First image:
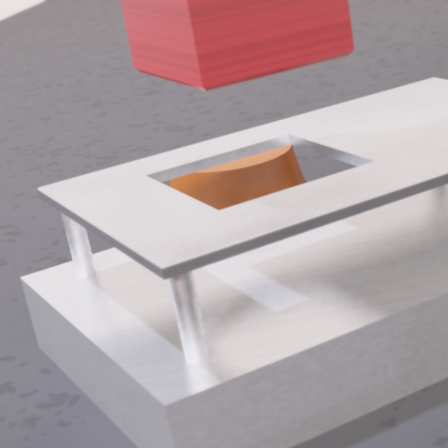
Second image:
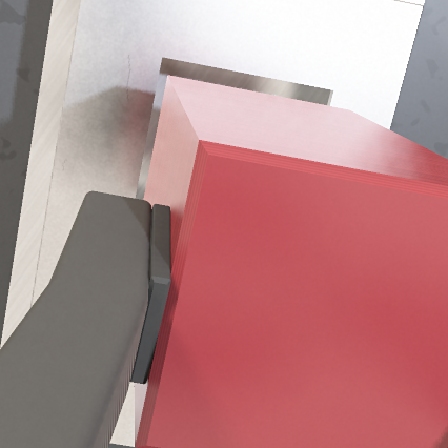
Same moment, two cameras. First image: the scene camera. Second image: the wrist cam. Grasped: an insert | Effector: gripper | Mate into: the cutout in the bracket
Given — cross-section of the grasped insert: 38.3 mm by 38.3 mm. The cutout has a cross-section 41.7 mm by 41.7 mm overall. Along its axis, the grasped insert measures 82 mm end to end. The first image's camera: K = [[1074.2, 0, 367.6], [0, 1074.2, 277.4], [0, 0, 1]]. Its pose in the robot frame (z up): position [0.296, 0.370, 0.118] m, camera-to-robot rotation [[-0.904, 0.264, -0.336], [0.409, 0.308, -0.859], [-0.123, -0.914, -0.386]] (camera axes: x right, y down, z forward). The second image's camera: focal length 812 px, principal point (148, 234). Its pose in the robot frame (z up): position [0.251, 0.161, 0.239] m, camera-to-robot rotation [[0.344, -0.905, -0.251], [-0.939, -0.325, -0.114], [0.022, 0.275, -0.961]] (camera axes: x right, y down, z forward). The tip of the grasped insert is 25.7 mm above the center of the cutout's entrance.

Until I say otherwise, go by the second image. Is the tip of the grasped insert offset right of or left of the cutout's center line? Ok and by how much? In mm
left, 1.3 mm
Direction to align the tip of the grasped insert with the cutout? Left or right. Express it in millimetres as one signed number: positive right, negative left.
1.3
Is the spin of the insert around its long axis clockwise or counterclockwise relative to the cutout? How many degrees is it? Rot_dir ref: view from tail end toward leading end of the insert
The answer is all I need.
0°
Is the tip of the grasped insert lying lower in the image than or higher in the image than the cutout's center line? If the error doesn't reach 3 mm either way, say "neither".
neither
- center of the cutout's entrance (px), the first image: (257, 168)
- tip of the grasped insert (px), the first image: (242, 64)
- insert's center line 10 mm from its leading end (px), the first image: (235, 21)
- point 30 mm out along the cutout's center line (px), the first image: (236, 45)
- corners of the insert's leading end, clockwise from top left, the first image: (141, 72), (272, 41), (347, 55), (206, 91)
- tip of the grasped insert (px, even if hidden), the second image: (238, 181)
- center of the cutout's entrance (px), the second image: (229, 159)
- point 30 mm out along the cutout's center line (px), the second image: (247, 186)
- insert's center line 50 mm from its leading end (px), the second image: (279, 251)
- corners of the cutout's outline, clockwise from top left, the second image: (162, 57), (334, 90), (293, 254), (129, 225)
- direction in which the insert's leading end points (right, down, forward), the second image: [-0.02, -0.28, 0.96]
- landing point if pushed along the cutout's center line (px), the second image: (224, 158)
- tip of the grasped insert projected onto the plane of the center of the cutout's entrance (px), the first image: (260, 169)
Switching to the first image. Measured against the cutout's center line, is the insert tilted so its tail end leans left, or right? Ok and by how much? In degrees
0°
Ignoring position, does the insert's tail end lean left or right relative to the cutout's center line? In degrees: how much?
0°
